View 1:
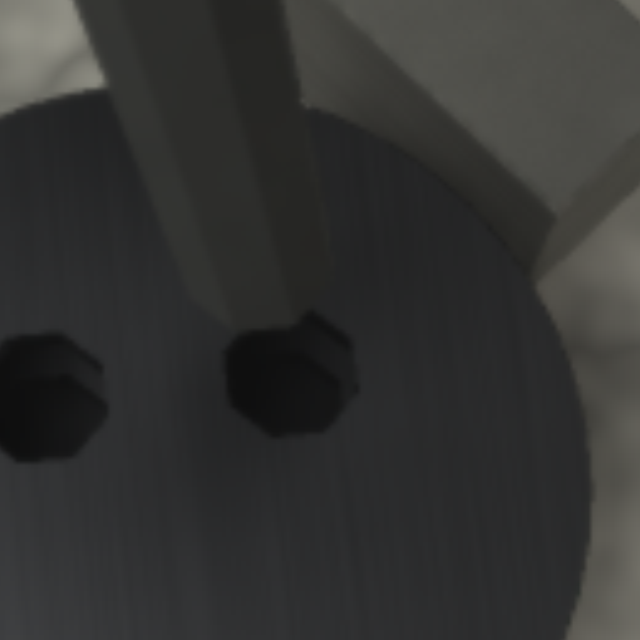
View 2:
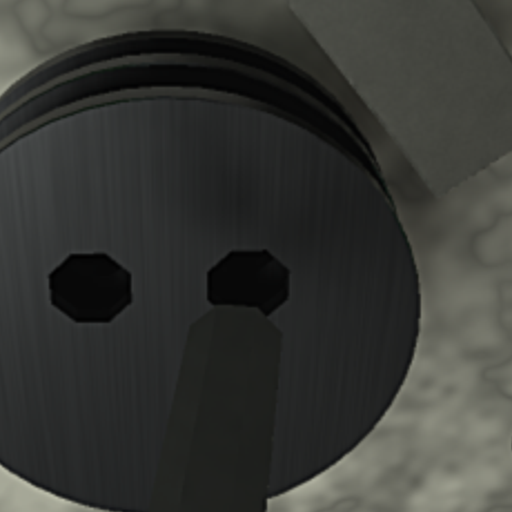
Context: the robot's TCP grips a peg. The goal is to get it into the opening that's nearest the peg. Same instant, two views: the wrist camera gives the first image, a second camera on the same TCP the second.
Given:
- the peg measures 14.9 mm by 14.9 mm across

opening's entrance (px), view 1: [290, 372]
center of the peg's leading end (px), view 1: [259, 261]
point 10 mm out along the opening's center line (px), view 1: [295, 345]
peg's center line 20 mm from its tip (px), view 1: [235, 179]
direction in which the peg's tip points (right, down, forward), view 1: [0.10, 0.23, 0.97]
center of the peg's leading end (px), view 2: [235, 345]
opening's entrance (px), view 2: [248, 285]
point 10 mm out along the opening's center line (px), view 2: [252, 316]
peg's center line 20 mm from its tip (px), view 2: [223, 418]
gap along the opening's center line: 25.2 mm
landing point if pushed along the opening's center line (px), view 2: [227, 264]
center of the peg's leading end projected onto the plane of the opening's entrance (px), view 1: [252, 337]

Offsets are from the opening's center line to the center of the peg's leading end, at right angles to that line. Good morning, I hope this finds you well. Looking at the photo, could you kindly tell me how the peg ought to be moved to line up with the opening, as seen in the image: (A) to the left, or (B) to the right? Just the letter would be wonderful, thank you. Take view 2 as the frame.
B

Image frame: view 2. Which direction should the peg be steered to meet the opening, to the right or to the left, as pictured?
It should be steered to the right.

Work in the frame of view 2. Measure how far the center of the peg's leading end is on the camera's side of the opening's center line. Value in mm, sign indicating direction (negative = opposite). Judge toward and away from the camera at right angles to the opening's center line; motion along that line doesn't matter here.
5.0

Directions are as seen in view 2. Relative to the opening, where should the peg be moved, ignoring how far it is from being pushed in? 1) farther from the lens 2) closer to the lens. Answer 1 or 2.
1

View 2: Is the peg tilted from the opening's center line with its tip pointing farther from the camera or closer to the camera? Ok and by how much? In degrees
4° farther

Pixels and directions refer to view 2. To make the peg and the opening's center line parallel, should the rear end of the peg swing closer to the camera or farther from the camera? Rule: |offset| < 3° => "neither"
farther

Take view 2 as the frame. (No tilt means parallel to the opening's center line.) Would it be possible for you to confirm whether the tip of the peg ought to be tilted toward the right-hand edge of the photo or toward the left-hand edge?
It ought to be tilted toward the left-hand edge.

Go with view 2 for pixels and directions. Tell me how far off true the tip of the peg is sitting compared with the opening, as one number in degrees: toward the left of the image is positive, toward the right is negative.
-7°

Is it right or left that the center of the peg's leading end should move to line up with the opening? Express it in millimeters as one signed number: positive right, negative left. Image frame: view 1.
4.8
